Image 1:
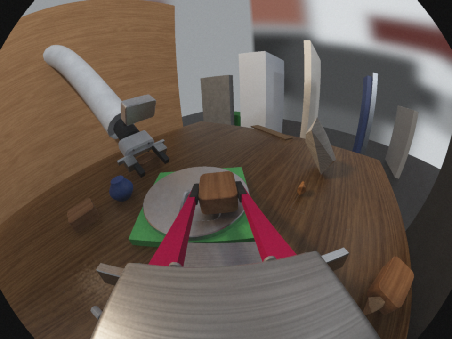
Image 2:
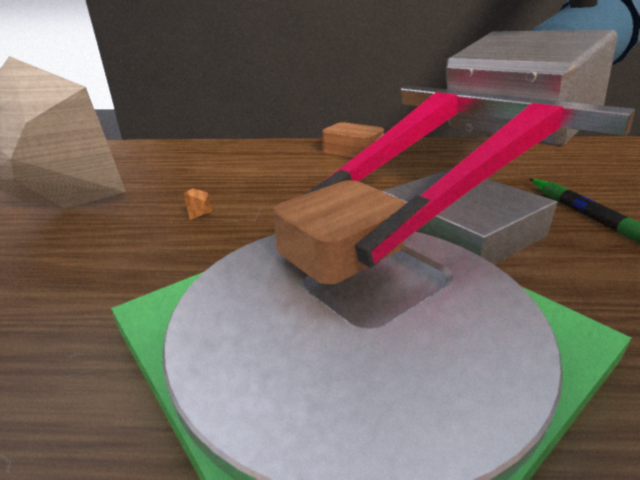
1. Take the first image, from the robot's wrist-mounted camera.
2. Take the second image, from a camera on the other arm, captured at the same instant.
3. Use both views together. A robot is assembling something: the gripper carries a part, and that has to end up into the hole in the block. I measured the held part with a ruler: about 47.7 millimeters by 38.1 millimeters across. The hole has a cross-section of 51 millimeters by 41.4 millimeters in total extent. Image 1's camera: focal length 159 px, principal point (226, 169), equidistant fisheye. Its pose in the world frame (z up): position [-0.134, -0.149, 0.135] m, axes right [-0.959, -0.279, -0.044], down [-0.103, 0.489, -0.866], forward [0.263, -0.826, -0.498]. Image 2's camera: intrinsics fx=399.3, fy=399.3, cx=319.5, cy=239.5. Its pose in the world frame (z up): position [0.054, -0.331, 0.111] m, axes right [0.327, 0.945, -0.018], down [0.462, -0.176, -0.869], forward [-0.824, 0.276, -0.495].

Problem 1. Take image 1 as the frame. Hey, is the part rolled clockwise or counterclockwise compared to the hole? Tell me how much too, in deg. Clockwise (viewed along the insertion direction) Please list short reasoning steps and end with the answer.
Across its bottom, its midline runs from (202, 200) to (235, 196)
Matched to the hole, that would run from (202, 199) to (235, 196)
So it's rolled about 1° counterclockwise
Final answer: counterclockwise, 1°
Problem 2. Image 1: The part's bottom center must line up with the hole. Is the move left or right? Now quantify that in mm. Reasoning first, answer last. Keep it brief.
Bottom at (219, 198), hole at (200, 202)
Gap along the axis ≈ 4.2 mm
Pushed straight in, it lands at (219, 201)
Its miss has a component of 18.9 px right
Scale that way ≈ 0.89 px/mm
Offset = 18.9 / 0.89 = 21.2 mm
Final answer: left, 21.2 mm
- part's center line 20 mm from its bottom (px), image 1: (217, 183)
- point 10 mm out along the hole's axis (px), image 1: (199, 195)
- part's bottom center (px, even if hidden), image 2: (340, 247)
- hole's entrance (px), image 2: (375, 276)
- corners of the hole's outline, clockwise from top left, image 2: (294, 277), (381, 237), (456, 275), (367, 331)
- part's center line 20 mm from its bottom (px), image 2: (341, 206)
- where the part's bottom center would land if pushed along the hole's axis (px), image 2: (340, 255)
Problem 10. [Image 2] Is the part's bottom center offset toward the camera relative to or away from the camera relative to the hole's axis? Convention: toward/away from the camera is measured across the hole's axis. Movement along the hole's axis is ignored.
away
